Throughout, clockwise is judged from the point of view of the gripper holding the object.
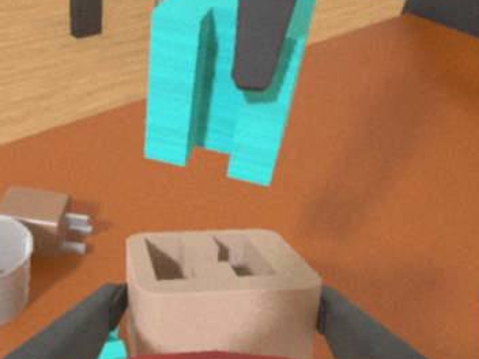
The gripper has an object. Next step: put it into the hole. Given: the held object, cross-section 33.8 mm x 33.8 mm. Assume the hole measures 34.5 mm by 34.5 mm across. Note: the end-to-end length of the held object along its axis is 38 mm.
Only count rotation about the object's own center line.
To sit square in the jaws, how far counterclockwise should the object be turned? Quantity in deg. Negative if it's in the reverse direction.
17

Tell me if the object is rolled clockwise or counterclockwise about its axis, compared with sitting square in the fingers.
Clockwise
